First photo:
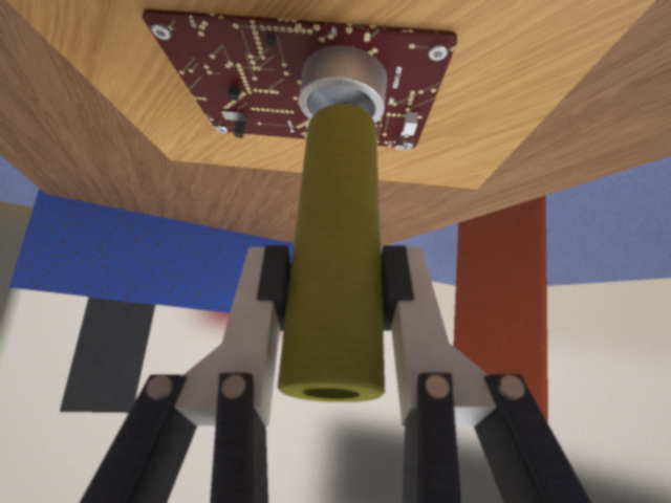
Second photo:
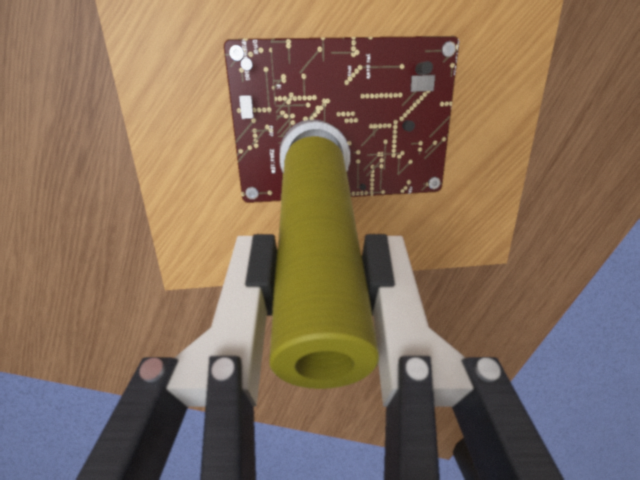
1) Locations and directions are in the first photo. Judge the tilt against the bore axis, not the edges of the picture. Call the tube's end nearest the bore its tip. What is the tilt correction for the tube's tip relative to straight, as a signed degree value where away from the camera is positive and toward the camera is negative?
-19.8°
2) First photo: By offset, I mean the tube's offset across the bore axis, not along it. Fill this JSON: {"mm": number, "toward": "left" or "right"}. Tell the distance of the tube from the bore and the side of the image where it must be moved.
{"mm": 1.5, "toward": "left"}
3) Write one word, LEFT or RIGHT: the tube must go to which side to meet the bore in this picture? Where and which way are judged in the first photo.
LEFT
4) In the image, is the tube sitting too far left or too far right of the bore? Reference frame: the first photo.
Right
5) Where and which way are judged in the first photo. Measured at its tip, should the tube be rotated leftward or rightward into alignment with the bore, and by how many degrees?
Rightward, 2.8°
